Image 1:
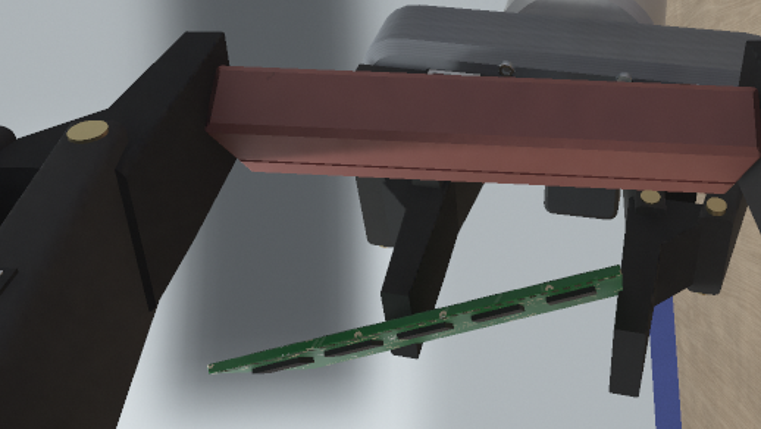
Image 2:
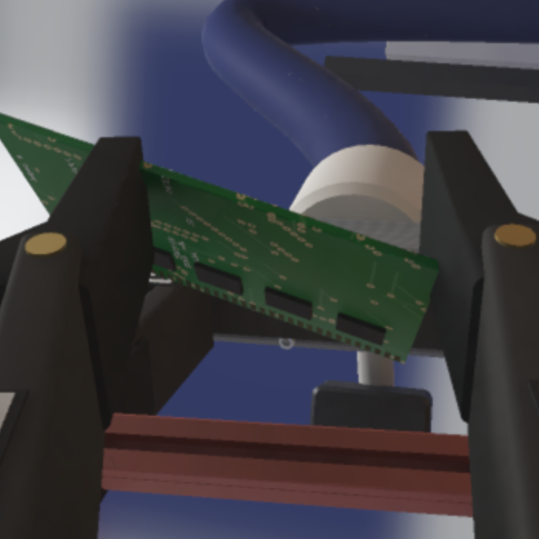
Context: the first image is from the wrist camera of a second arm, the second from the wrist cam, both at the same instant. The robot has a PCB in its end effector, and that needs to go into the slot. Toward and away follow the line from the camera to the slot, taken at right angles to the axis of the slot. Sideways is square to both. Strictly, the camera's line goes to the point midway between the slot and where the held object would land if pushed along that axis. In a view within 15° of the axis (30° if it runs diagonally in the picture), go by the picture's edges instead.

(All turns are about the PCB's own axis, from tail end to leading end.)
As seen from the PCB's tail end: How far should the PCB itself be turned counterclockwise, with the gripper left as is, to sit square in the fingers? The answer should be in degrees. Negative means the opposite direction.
21

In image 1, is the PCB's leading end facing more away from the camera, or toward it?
Toward

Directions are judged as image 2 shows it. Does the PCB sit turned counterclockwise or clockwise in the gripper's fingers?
Clockwise

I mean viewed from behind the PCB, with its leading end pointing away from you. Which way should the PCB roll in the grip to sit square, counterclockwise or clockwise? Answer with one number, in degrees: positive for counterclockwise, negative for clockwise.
21
